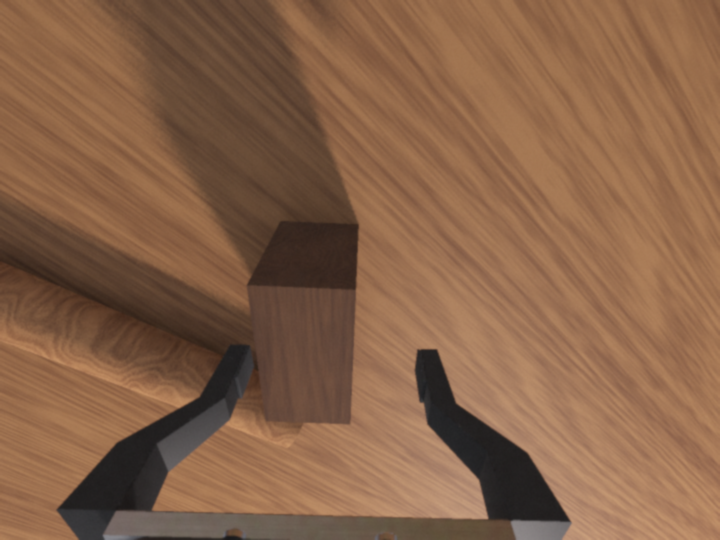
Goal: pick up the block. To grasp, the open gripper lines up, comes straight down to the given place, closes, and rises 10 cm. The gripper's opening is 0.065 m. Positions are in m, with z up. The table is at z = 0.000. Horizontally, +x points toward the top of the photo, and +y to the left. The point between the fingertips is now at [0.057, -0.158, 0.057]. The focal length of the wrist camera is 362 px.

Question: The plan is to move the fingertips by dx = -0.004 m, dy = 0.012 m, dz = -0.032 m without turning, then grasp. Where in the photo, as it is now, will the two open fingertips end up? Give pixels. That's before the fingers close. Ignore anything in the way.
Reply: [247, 314] and [382, 317]

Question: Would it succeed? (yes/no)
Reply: yes

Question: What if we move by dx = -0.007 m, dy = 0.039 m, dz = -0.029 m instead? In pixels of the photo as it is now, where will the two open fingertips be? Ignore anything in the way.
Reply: [189, 323] and [325, 326]

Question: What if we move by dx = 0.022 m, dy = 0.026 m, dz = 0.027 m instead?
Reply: [130, 365] and [344, 370]

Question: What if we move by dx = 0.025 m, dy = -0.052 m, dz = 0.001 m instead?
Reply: [384, 308] and [565, 312]

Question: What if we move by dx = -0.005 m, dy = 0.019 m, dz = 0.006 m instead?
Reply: [202, 375] and [367, 379]

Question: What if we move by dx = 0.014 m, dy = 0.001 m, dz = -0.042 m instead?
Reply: [269, 271] and [405, 274]

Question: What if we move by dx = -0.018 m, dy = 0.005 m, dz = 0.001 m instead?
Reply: [245, 389] and [400, 393]

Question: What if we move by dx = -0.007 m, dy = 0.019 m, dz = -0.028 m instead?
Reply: [230, 325] and [367, 328]

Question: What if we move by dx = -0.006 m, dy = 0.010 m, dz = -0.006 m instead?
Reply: [235, 355] and [389, 359]
